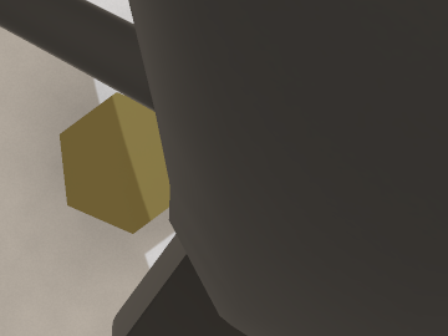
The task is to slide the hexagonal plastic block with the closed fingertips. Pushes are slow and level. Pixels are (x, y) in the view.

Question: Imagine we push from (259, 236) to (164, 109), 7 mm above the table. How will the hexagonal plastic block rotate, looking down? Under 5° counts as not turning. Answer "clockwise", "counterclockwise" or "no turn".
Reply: counterclockwise
